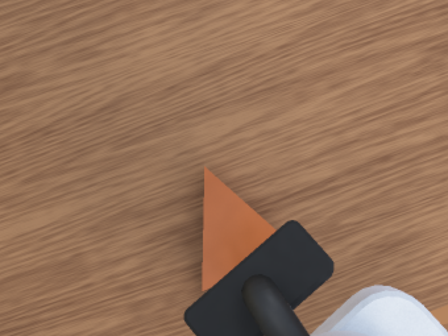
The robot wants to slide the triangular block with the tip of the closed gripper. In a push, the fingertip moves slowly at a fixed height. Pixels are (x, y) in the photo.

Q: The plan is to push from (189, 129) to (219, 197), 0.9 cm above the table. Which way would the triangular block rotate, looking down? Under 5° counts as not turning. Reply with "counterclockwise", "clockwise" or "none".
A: none
